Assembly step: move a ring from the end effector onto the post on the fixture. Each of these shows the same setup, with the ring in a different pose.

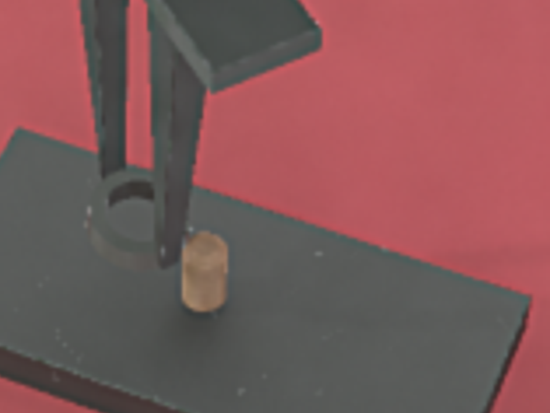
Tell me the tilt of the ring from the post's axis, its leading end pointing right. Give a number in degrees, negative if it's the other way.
-6
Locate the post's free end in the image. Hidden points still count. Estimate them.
(204, 245)
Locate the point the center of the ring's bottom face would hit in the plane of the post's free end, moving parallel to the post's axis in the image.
(138, 237)

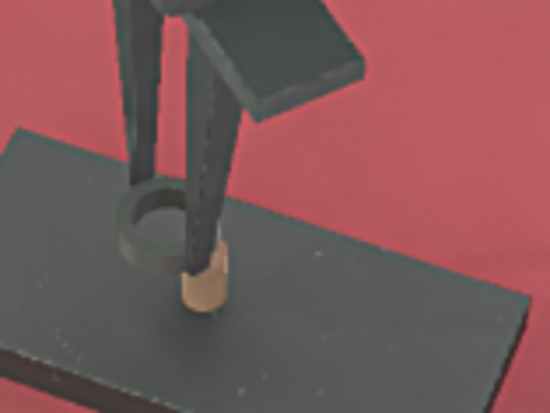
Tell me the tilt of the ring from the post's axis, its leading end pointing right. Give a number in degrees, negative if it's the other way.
1
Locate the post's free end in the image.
(204, 245)
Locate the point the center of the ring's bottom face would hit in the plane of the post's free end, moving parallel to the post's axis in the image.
(168, 239)

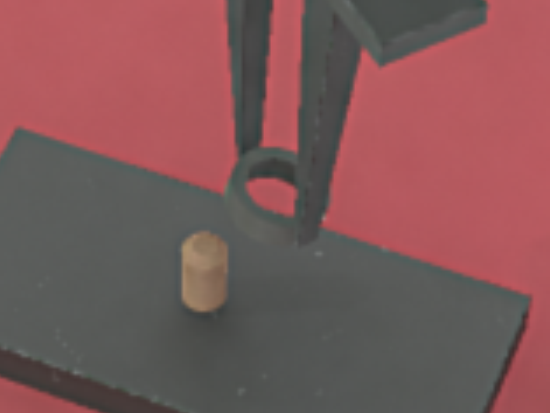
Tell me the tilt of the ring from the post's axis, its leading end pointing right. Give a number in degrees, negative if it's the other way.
-13
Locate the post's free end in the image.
(204, 245)
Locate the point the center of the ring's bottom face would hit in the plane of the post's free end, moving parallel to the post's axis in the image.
(272, 216)

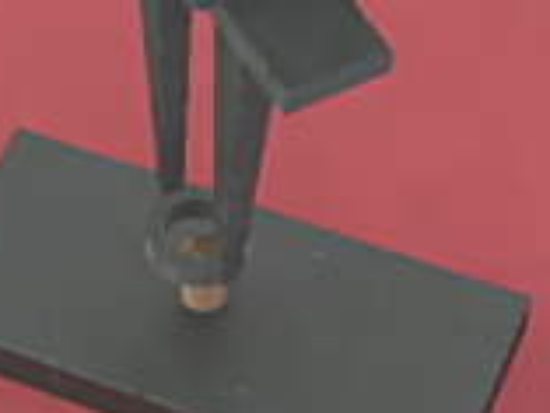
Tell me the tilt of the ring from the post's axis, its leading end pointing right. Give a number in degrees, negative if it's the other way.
0
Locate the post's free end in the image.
(204, 245)
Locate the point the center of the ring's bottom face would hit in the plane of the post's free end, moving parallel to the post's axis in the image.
(197, 248)

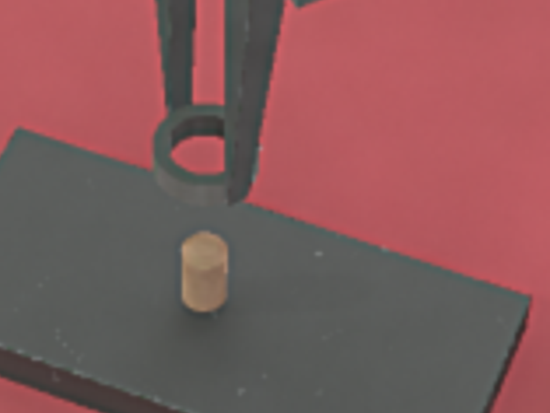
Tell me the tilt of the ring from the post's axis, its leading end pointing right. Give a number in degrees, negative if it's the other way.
0
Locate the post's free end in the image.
(204, 245)
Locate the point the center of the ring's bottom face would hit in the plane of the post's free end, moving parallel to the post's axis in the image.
(203, 243)

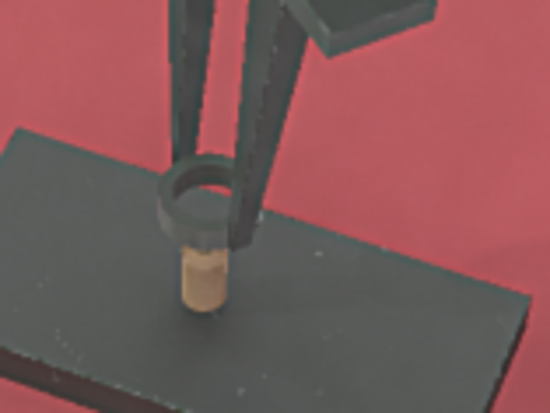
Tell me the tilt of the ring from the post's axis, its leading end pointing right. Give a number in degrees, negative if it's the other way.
0
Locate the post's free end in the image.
(204, 245)
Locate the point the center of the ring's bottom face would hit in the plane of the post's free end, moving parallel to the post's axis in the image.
(208, 227)
